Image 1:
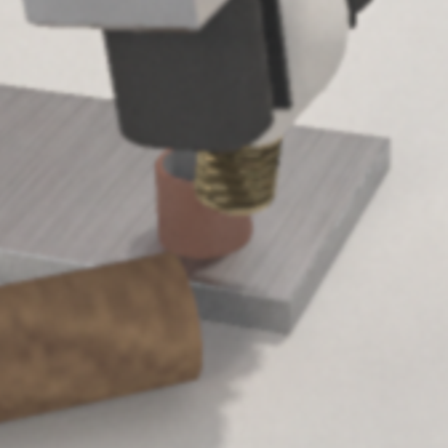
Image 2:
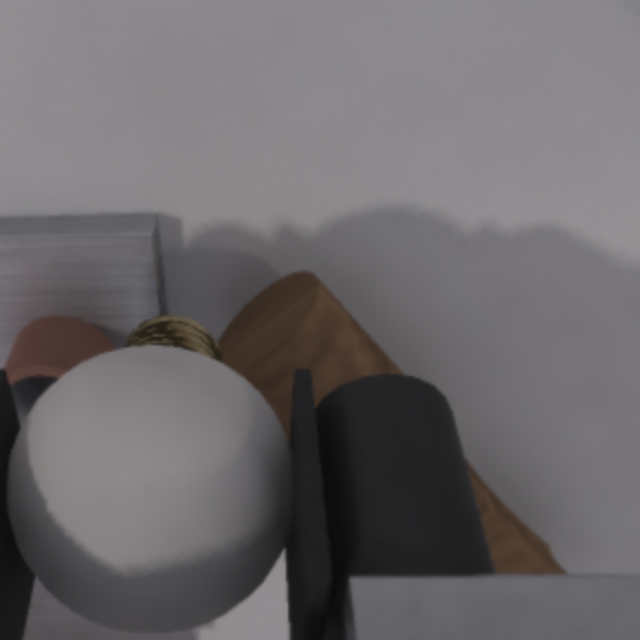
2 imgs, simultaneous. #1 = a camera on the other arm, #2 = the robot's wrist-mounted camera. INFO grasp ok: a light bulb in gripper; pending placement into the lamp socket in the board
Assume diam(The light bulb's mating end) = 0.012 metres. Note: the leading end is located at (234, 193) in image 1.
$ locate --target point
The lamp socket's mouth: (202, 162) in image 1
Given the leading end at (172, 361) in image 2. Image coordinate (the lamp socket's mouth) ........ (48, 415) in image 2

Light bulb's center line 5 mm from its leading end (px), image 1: (237, 164)
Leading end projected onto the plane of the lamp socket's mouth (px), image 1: (235, 228)
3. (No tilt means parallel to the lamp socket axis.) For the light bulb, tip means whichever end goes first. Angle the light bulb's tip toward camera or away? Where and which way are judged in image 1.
toward
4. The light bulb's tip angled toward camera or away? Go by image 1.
away
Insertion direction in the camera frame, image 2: [0.02, -0.65, 0.76]
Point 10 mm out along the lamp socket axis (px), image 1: (200, 104)
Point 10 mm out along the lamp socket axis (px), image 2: (33, 464)
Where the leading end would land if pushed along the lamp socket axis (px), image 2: (176, 335)
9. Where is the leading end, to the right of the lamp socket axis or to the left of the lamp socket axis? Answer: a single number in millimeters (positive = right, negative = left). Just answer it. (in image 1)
5
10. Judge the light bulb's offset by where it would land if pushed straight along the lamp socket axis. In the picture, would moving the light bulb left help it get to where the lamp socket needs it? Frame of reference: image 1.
Yes
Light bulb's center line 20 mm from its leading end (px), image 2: (159, 449)
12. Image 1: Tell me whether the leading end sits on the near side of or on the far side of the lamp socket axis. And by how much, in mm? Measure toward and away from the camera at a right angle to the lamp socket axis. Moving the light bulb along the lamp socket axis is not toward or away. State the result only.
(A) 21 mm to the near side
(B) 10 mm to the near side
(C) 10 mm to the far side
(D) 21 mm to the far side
A
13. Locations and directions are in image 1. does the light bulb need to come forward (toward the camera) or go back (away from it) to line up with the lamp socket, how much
back, 21 mm
